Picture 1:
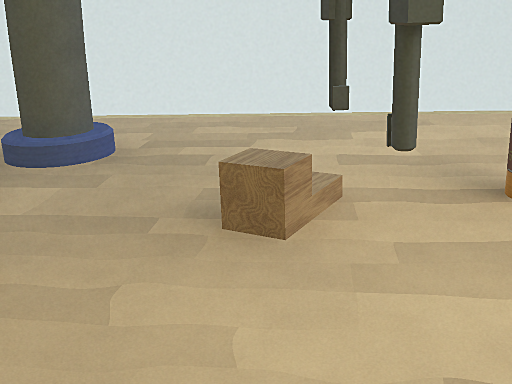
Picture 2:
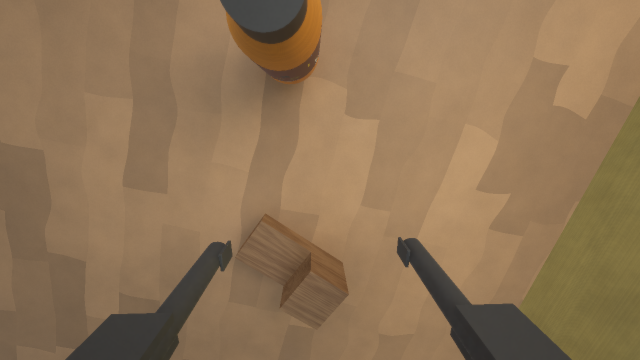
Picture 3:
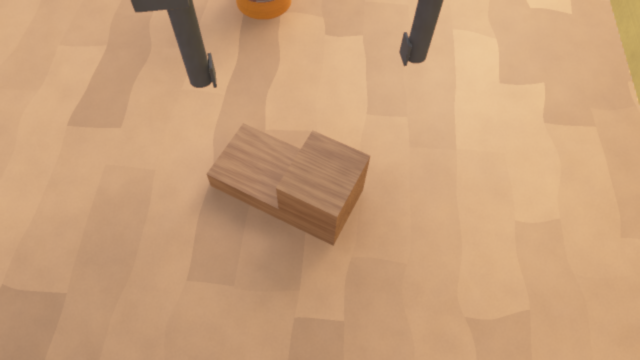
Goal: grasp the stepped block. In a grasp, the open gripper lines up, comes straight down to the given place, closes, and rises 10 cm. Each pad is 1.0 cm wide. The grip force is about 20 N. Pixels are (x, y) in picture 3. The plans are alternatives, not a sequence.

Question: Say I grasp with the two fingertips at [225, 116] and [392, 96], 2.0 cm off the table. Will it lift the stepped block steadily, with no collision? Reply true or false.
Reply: false

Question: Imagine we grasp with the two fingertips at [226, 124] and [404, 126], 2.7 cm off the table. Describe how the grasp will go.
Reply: The fingers miss it, and close on air.

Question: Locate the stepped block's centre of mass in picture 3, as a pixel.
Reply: [301, 182]

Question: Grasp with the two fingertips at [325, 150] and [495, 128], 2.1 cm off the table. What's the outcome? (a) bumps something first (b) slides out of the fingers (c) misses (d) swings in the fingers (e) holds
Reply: a

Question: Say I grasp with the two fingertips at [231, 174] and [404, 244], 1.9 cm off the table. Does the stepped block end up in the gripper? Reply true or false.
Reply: true

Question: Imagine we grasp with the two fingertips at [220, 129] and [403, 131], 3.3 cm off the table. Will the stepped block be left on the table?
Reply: Yes
